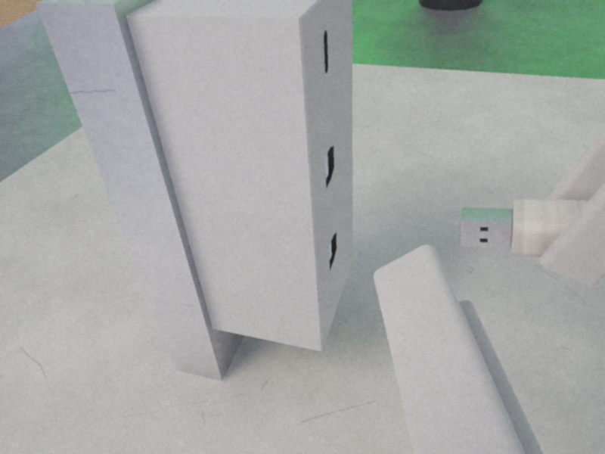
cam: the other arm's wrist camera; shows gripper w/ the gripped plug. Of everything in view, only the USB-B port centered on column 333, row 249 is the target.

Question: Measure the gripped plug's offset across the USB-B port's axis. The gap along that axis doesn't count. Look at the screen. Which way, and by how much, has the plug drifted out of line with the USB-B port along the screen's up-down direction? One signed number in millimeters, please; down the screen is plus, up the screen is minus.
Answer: -11.0 mm
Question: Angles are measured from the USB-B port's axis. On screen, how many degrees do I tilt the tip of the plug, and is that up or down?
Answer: 5°, up
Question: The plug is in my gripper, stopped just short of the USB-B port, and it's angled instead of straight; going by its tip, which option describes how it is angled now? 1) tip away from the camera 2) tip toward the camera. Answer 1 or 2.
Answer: 1
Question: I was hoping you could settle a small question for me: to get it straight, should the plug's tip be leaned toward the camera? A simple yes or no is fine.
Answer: Yes
